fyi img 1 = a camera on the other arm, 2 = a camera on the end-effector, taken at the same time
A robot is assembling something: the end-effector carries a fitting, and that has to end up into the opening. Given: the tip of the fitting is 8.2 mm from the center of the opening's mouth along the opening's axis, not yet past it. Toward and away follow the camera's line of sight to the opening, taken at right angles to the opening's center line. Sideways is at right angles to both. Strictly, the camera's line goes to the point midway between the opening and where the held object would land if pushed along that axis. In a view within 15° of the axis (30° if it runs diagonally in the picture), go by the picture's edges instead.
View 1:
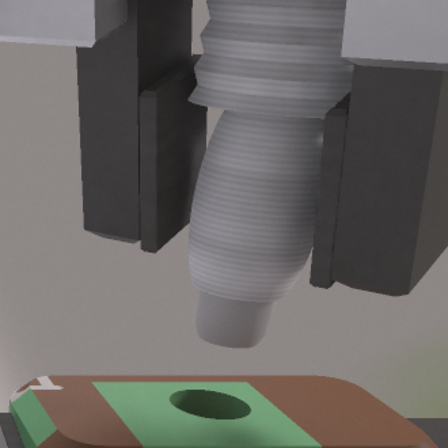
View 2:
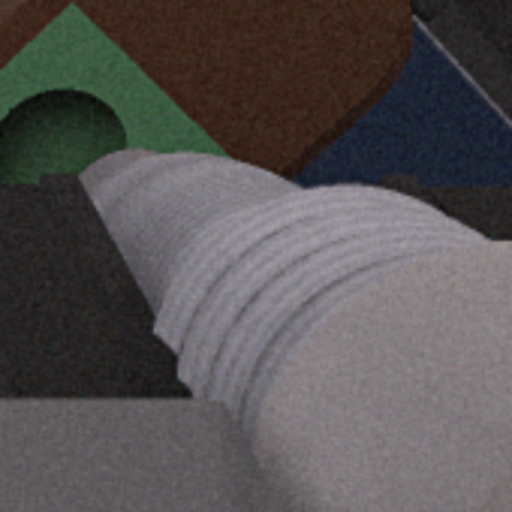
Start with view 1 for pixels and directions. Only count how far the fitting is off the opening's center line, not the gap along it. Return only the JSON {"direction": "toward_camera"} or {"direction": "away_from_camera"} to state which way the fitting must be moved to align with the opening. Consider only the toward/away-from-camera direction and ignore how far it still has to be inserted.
{"direction": "away_from_camera"}

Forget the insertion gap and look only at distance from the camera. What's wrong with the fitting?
Too close to the camera.

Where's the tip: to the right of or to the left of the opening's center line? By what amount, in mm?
Right, 0.5 mm

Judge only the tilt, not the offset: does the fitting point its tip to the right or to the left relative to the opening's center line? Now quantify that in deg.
Left, 1.6 deg
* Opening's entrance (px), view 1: (209,404)
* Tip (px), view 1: (227,338)
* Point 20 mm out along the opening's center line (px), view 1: (241,231)
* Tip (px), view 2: (119,204)
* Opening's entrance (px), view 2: (57,155)
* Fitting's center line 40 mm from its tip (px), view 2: (503,486)
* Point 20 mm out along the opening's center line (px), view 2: (188,265)
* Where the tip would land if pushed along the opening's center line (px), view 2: (69,162)
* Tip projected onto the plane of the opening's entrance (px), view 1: (214,407)

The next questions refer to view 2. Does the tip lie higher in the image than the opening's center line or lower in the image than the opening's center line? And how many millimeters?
Lower, 0.4 mm
